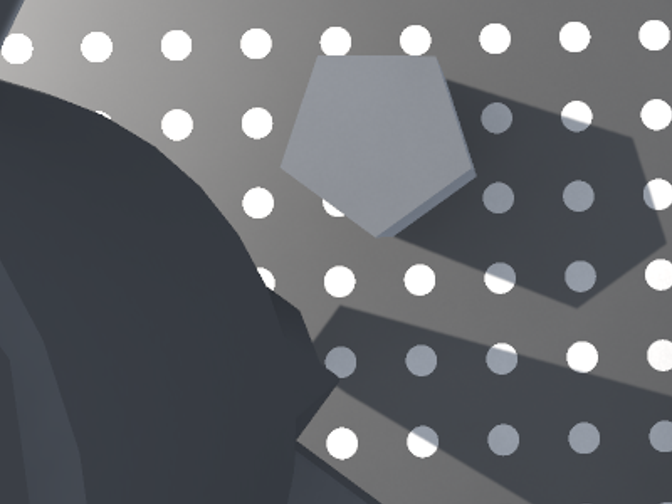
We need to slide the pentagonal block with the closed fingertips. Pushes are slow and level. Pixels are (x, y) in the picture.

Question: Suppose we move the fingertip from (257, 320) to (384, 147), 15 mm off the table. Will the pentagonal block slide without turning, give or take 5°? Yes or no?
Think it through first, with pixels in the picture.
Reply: In the picture, it goes mostly up.
The center of mass is at (385, 143).
The push's line passes through the center of mass.
Pushing up, through the center of mass, slides it with almost no turn.
Answer: Yes
